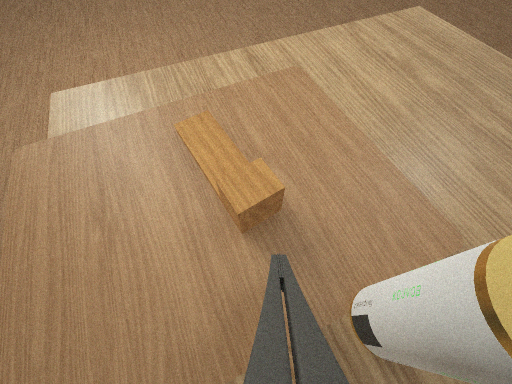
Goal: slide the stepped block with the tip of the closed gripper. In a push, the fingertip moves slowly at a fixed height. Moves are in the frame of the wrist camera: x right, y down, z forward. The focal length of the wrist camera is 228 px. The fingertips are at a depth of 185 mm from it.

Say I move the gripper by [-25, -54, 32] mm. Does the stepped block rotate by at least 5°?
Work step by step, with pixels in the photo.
The push goes from [278, 260] to [248, 193].
In the photo, it goes mostly up.
The center of mass is at [231, 173]. Projected to the push's height, it's at [230, 165].
The push's line passes through the center of mass.
Pushing up, through the center of mass, slides it with almost no turn.
Answer: No.
